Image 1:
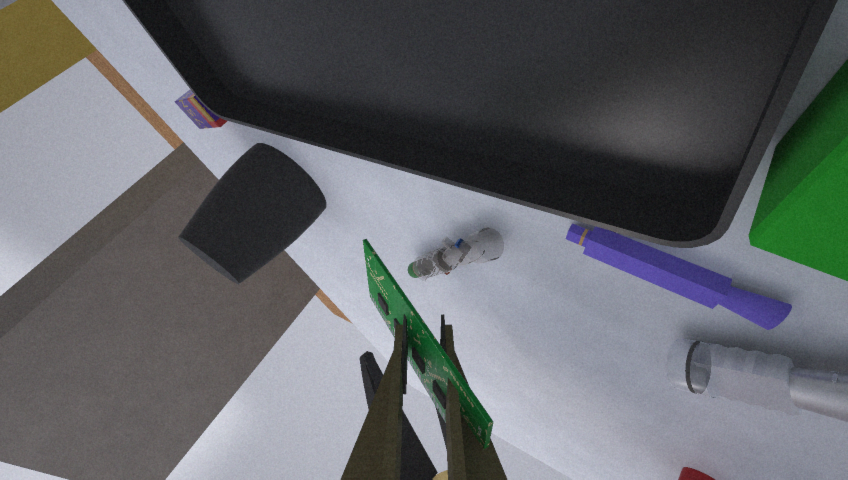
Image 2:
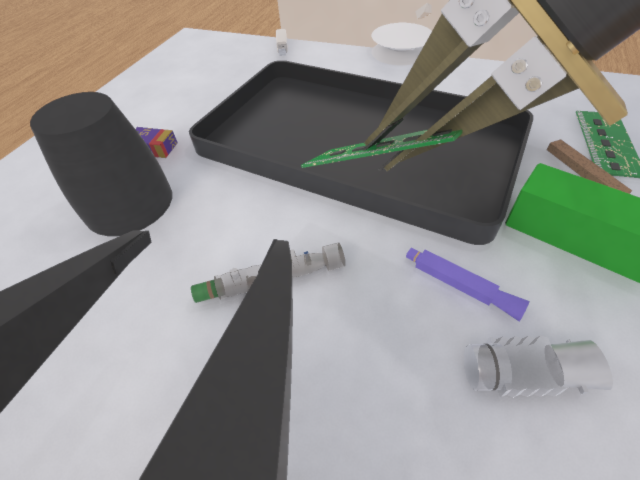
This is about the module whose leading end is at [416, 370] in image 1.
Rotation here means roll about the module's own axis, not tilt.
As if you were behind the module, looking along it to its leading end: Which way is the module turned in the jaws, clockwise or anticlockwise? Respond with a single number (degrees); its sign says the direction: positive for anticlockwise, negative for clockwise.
29
